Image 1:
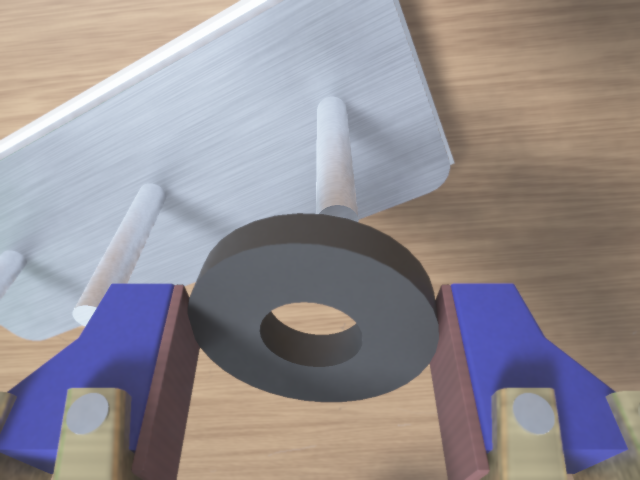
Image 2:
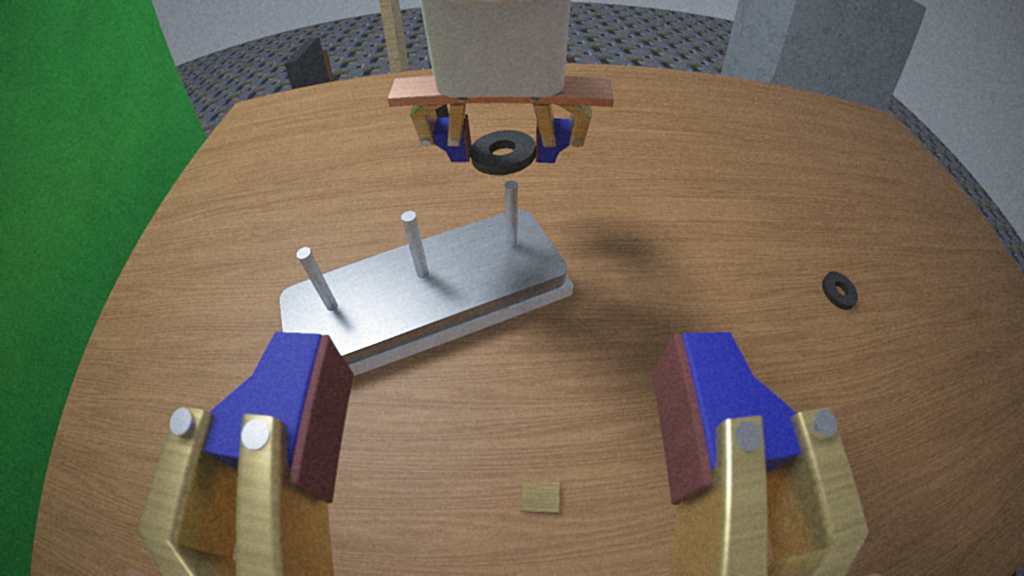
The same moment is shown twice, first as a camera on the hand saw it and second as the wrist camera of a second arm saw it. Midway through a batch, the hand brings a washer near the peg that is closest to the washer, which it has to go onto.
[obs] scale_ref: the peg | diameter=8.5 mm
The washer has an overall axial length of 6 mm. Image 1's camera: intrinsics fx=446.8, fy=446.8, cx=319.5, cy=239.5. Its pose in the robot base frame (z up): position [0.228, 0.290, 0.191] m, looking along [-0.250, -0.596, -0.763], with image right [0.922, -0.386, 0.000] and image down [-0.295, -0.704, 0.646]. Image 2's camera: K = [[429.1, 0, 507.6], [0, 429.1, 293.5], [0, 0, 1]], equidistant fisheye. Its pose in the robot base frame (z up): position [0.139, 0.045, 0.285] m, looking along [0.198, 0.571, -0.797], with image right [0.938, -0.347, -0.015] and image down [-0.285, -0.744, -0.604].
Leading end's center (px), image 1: [315, 304]
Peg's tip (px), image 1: [337, 222]
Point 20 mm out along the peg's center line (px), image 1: [340, 298]
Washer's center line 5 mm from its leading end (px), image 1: [311, 329]
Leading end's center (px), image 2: [503, 156]
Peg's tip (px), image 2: [511, 184]
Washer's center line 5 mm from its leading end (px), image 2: [502, 149]
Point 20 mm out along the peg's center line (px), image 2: [510, 157]
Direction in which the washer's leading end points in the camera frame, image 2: [0.11, 0.59, 0.80]
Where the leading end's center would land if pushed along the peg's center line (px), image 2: [504, 184]
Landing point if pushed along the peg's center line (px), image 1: [316, 222]

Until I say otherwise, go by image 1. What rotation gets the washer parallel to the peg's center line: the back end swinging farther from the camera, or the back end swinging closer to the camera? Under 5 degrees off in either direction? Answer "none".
none

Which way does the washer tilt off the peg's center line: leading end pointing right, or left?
Right

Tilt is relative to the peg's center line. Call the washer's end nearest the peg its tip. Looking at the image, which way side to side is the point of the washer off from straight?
Right

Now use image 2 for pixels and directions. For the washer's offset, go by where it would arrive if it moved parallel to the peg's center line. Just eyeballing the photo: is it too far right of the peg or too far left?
It's too far left.
